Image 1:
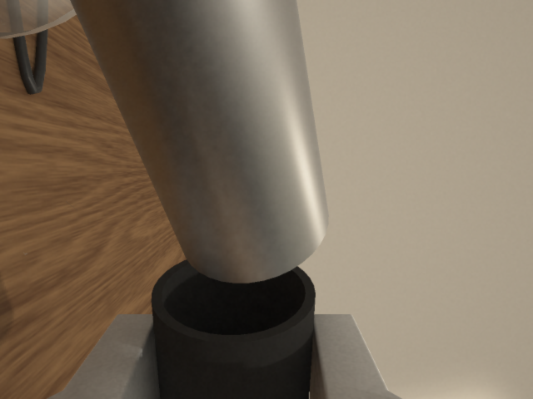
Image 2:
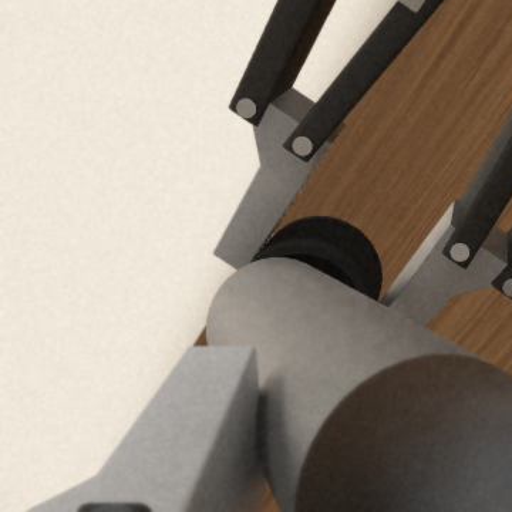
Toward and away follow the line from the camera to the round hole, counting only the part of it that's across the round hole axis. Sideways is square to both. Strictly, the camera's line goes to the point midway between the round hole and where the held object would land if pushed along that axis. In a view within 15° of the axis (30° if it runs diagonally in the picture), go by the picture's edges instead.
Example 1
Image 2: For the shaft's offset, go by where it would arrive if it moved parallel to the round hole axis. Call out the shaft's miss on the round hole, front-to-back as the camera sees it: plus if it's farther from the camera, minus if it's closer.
-1.5 mm

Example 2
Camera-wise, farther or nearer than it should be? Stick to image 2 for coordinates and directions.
Nearer

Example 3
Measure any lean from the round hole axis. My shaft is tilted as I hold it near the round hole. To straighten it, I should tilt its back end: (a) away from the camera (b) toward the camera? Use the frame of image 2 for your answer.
a

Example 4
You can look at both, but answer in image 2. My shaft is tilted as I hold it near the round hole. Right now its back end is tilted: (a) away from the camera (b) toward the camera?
b

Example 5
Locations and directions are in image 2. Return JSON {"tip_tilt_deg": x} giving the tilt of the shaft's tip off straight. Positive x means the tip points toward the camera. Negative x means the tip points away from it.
{"tip_tilt_deg": -17.6}

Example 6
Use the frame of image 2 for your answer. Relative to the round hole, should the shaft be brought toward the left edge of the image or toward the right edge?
It should be brought toward the right edge.

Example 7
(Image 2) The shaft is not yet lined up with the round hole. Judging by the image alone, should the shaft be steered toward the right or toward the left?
Toward the right

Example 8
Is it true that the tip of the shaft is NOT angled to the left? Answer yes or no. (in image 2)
no

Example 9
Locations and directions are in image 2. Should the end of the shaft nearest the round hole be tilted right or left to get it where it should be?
right
